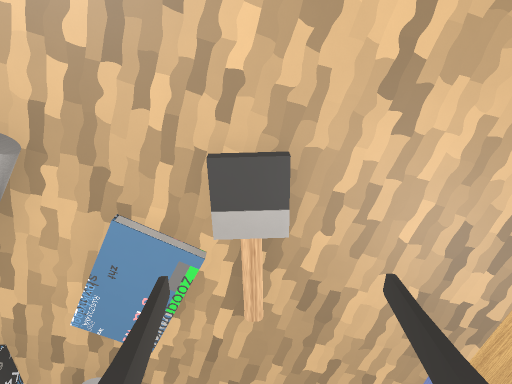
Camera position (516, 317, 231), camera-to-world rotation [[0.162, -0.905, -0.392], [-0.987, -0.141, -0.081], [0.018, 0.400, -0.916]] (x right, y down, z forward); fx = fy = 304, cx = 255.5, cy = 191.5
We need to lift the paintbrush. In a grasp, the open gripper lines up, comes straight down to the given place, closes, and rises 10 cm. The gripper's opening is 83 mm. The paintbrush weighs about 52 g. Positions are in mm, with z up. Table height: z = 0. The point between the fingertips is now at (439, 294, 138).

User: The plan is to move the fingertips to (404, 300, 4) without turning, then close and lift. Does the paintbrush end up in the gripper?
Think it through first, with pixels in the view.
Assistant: Open fingertips: (199, 207) and (298, 206)
Their height above the table: 4 mm
Way in: clear.
The fingers overlap it by 9 mm from their tips.
Width at the pads: 63 mm
Once gripped, the pads press on it head-on.
Weight: about 52 g
Center of mass: (251, 226), 17 mm horizontally from the middle of where it's gripped
The pads can hold that.
Answer: Yes.

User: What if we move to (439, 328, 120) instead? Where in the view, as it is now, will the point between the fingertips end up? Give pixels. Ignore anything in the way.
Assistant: (196, 245)

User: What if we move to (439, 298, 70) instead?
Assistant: (262, 204)
